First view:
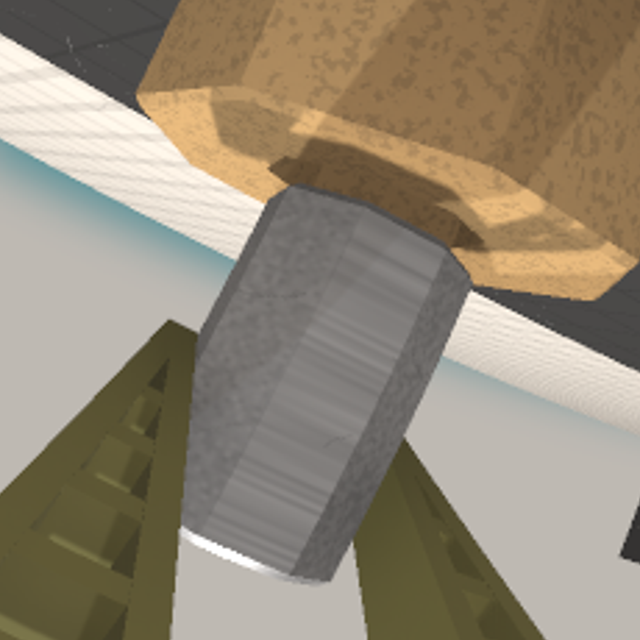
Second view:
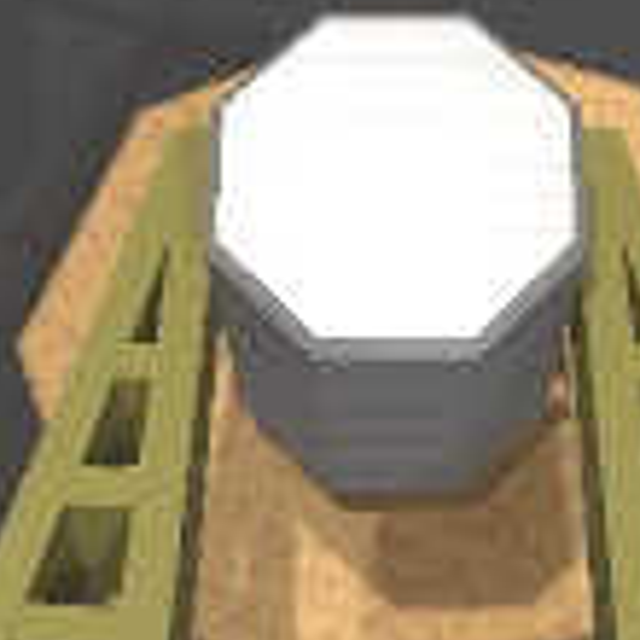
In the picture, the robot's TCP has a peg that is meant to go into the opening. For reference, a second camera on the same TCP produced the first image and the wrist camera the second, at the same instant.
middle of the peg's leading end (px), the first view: (372, 232)
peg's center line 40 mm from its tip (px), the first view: (242, 494)
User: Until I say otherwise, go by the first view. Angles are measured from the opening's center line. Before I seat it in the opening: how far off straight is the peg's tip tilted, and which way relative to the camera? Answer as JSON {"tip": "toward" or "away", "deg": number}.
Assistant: {"tip": "away", "deg": 3.5}
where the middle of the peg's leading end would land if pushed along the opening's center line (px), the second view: (397, 365)
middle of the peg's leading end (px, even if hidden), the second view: (395, 353)
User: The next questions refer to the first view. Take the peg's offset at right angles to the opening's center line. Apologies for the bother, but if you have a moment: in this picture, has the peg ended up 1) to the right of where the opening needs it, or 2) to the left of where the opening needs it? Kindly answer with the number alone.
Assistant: 1
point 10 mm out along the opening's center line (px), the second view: (403, 330)
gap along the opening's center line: 3.5 mm
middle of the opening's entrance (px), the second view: (410, 364)
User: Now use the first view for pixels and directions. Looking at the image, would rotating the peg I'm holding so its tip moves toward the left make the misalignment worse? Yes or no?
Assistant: No
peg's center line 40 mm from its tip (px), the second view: (395, 206)
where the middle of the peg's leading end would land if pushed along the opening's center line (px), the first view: (381, 209)
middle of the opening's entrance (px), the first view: (373, 206)
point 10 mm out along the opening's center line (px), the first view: (347, 272)
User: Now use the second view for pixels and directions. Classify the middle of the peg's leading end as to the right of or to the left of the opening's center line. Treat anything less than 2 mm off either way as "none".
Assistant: none
